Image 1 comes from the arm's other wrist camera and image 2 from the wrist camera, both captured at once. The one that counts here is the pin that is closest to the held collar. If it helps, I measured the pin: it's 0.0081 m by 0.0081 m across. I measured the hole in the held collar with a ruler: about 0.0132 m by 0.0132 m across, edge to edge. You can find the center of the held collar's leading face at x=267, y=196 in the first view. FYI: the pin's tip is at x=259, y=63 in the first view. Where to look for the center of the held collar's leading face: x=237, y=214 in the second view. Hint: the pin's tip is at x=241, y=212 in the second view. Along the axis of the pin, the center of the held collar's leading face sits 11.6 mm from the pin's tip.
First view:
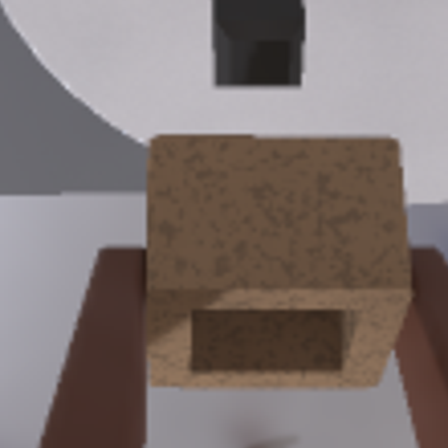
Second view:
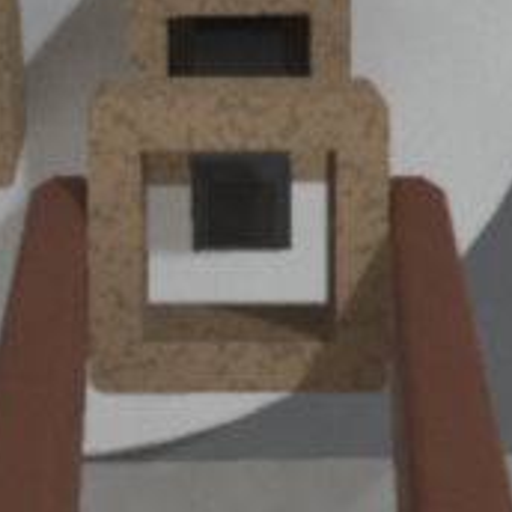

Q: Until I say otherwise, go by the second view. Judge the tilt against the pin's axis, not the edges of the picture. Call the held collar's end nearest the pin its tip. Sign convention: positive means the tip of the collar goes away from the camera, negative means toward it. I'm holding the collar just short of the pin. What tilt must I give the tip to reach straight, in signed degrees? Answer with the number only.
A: -15.2

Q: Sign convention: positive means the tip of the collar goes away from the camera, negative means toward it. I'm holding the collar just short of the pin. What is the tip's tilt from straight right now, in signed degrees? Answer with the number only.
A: 15.2

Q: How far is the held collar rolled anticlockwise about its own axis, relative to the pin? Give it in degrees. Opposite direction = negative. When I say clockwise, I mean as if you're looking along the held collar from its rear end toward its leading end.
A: -1.0
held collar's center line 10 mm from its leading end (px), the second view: x=238, y=237
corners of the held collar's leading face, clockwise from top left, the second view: x=97, y=77, x=375, y=77, x=373, y=348, x=100, y=349

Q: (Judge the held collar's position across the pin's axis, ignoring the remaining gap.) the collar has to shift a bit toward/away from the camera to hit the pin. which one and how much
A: away, 5 mm

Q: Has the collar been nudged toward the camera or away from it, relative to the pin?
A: Toward it
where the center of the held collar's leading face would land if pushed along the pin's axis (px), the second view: x=236, y=153
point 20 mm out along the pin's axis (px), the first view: x=271, y=226
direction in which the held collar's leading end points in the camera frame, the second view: [-0.01, -0.16, 0.99]
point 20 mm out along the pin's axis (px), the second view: x=242, y=328
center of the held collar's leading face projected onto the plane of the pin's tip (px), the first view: x=261, y=106

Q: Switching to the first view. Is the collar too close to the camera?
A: No.
